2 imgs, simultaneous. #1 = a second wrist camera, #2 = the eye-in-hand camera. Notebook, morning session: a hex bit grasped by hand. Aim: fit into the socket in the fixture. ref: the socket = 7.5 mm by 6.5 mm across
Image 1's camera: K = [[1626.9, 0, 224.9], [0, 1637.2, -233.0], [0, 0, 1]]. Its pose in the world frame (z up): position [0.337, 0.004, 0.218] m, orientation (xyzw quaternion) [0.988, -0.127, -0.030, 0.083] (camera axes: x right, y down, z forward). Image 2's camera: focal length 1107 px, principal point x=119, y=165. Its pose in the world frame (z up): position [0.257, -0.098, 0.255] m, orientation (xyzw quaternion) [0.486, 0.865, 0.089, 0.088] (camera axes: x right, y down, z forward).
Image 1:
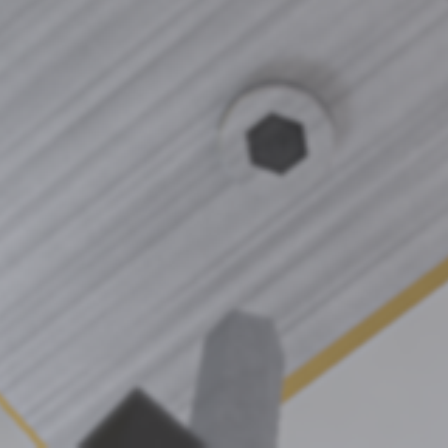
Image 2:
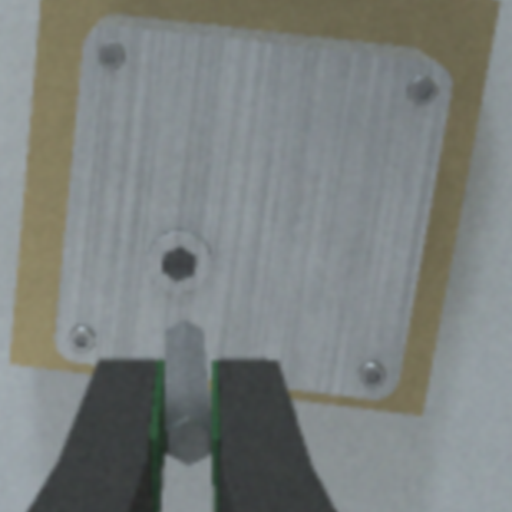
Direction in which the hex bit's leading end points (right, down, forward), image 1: [0.09, -0.19, 0.98]
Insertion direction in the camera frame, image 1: [0.04, -0.17, 0.98]
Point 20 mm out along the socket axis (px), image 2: x=177, y=301
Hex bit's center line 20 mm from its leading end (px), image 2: x=186, y=389
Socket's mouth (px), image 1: x=276, y=144
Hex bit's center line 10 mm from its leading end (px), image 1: x=236, y=412
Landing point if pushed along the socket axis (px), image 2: x=186, y=255
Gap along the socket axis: 41 mm
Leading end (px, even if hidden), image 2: x=184, y=339
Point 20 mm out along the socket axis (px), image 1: x=274, y=227
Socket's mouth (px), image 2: x=179, y=264
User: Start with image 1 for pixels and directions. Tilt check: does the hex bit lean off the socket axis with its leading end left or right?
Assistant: Right
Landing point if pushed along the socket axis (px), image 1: x=255, y=145
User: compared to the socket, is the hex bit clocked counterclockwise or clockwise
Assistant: counterclockwise
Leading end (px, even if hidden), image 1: x=245, y=343
